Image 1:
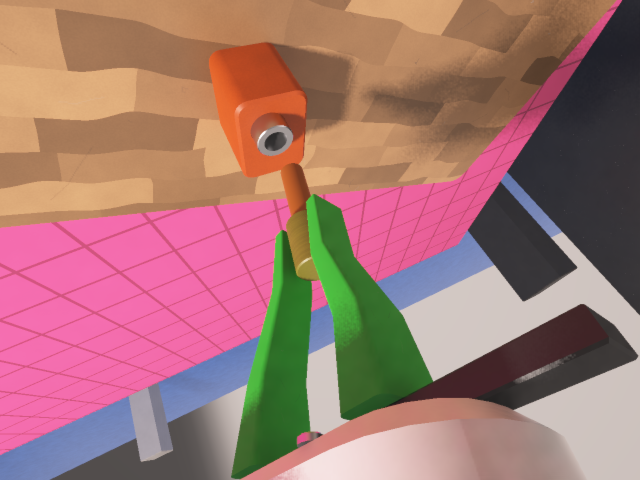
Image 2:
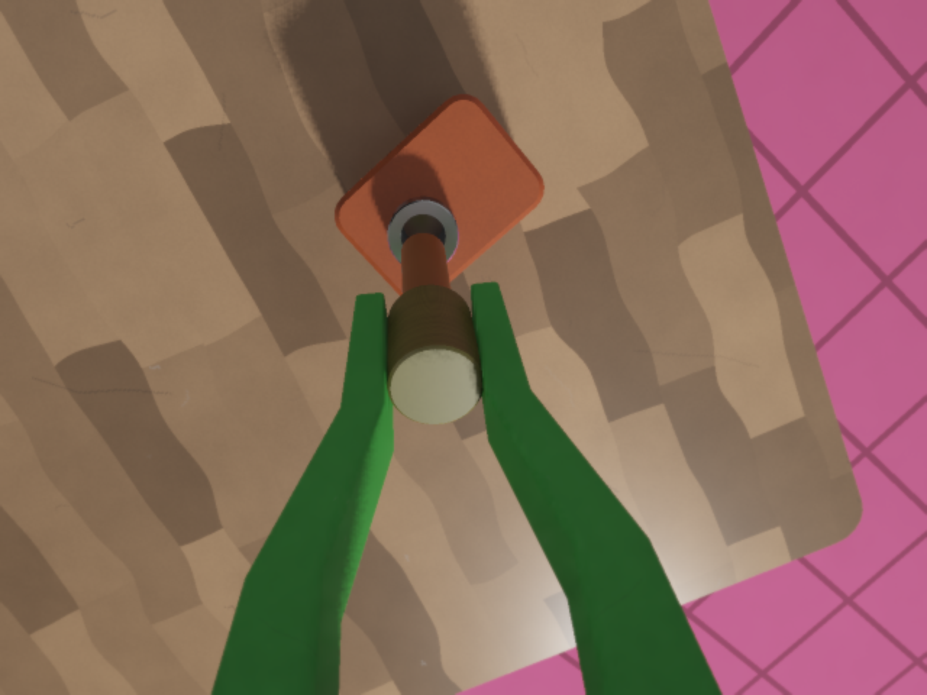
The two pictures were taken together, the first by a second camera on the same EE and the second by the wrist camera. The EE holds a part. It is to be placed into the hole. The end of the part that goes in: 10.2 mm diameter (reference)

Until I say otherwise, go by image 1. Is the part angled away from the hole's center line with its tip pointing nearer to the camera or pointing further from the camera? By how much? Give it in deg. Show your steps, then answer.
If it were straight, the part would be seen about 52° from end-on
It's seen about 41° from end-on
Its back end leans 52 - 41 = 11° nearer to the camera, so its tip points further from the camera
So: 11 deg further

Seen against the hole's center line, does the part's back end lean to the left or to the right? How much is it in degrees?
9 deg left
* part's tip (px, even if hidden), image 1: (291, 171)
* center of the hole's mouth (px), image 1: (275, 141)
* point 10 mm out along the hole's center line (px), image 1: (283, 156)
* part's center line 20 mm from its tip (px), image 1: (300, 202)
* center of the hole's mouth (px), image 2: (423, 236)
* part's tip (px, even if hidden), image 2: (423, 252)
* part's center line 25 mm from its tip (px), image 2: (428, 304)
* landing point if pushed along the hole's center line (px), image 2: (422, 239)
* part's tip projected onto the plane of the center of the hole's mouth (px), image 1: (275, 141)

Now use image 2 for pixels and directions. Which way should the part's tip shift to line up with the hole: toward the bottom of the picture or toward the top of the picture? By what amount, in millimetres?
0.6 mm up
